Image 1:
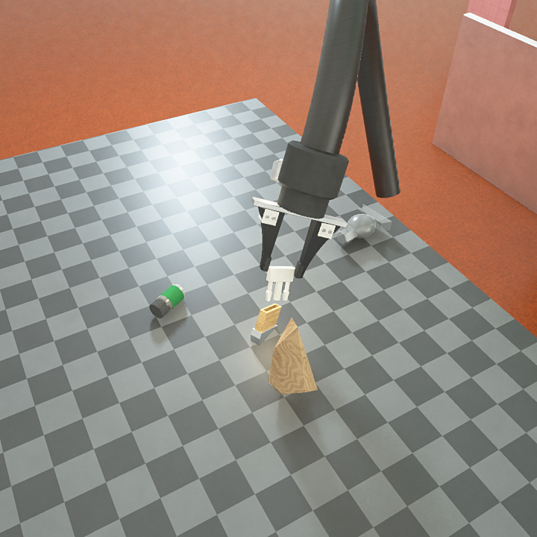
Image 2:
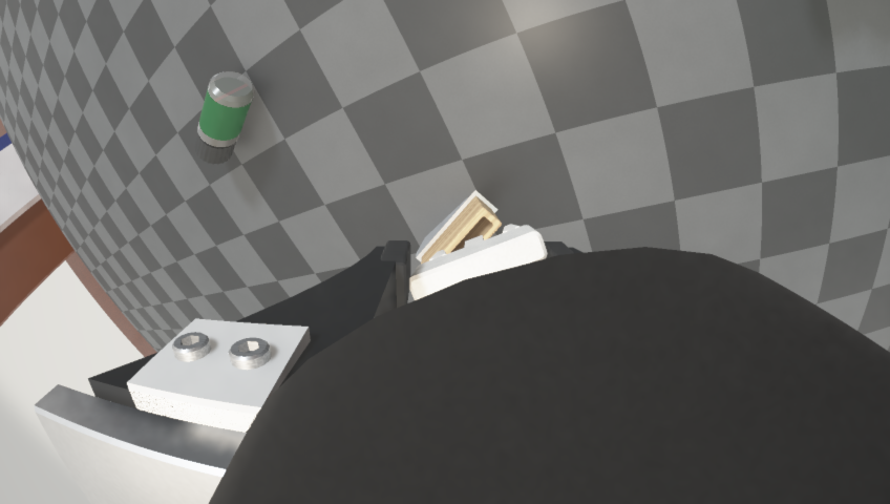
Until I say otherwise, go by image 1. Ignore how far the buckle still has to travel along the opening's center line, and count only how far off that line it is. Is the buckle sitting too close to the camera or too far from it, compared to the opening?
Too far
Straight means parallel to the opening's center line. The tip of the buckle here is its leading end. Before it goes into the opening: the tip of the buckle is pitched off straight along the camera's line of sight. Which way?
Toward the lens
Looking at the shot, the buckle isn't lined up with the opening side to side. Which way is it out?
Right
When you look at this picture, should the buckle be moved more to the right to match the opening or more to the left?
left
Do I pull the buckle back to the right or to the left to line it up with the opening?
left
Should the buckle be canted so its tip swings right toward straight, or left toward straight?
Left
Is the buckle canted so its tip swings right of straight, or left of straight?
Right
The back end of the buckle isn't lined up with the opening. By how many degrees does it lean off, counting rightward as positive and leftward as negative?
-8°
